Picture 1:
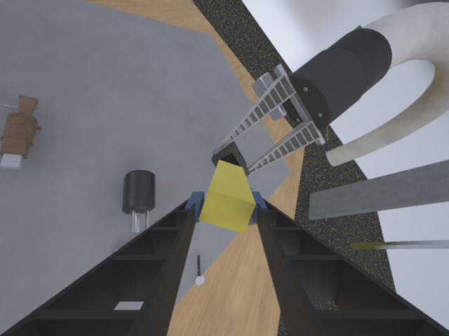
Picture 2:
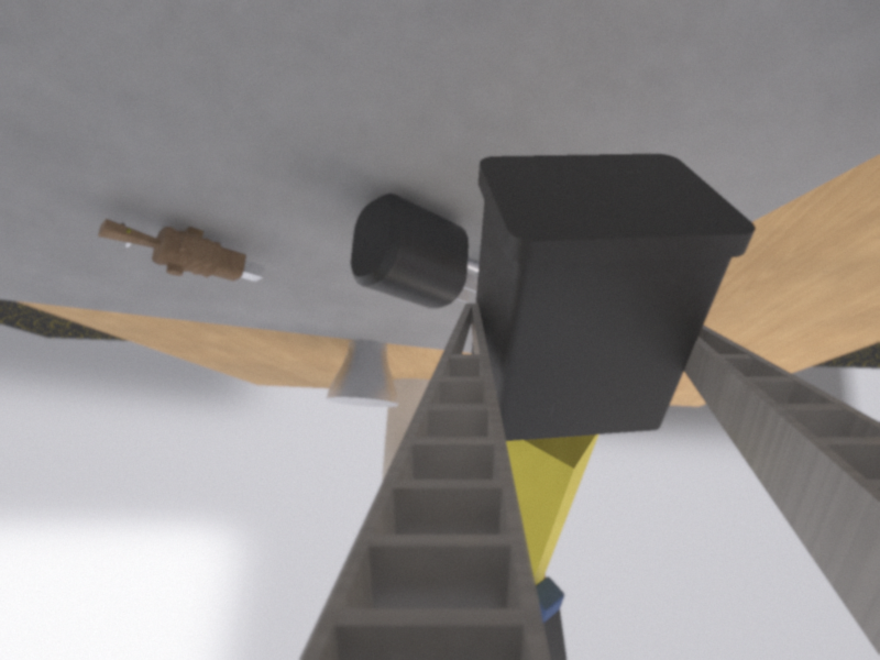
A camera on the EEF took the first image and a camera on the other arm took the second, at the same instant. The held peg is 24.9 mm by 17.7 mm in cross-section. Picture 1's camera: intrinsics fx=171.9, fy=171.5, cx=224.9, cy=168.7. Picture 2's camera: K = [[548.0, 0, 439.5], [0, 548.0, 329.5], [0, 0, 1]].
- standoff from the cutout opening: 16.1 mm
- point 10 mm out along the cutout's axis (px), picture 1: [231, 168]
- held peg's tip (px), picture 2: [543, 420]
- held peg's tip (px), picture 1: [228, 171]
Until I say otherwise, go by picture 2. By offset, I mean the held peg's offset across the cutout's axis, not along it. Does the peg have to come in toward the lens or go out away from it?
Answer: in
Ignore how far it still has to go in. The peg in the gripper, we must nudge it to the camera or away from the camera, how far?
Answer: To the camera, 3.1 mm.
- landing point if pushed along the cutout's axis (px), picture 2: [553, 374]
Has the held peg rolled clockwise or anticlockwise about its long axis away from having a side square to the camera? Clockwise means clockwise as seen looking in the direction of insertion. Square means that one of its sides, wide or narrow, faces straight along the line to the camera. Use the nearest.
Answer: anticlockwise
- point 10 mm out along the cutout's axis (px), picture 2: [553, 414]
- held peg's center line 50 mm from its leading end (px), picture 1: [227, 187]
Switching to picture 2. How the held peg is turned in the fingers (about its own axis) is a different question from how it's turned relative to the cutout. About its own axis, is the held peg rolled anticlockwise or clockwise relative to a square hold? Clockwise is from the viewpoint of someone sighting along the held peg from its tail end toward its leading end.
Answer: clockwise
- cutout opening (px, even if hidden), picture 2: [559, 385]
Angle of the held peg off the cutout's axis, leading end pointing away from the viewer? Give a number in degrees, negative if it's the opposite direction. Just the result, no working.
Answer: 1
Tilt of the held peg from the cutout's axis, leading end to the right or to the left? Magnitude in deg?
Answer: right, 2°
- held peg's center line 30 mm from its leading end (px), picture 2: [523, 491]
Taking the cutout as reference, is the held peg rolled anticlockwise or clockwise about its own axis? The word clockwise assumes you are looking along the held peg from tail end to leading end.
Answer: anticlockwise
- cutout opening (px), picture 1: [230, 166]
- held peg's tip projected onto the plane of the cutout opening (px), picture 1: [227, 167]
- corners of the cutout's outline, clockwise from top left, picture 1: [217, 160], [232, 152], [243, 172], [229, 179]
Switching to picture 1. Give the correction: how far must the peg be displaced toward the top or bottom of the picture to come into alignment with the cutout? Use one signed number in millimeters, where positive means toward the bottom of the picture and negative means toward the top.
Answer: -1.5 mm
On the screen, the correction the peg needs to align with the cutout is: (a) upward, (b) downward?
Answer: (a) upward
